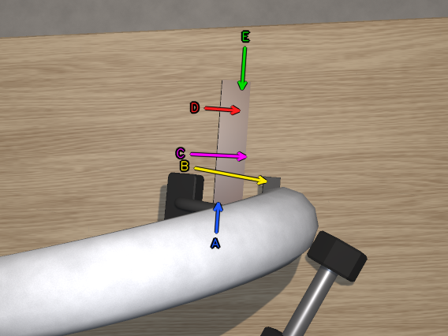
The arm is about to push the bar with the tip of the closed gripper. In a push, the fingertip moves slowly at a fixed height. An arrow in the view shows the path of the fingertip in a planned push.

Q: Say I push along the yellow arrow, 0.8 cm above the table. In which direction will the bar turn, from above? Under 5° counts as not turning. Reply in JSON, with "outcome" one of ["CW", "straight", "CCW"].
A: {"outcome": "CCW"}

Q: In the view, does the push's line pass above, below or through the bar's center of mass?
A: Below it

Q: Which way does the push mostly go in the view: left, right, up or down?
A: right

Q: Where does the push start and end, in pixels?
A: From (195, 168) to (265, 181)
